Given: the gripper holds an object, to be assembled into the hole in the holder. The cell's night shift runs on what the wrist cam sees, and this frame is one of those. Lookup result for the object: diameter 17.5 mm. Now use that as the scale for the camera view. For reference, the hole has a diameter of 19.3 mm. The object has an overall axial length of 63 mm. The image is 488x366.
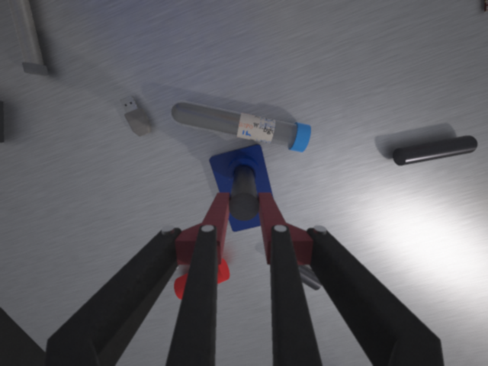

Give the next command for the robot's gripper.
It's lined up and straight, so slide it straight in.
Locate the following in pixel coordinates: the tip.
[244, 176]
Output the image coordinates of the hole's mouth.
[243, 175]
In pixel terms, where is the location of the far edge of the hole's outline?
[243, 185]
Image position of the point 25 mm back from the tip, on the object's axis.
[244, 185]
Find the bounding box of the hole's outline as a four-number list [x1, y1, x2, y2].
[233, 164, 254, 185]
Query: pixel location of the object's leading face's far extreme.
[244, 186]
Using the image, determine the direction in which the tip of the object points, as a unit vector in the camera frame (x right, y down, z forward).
[0.00, -0.30, 0.95]
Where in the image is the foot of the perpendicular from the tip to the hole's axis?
[243, 177]
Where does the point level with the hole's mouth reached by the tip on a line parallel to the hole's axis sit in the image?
[243, 174]
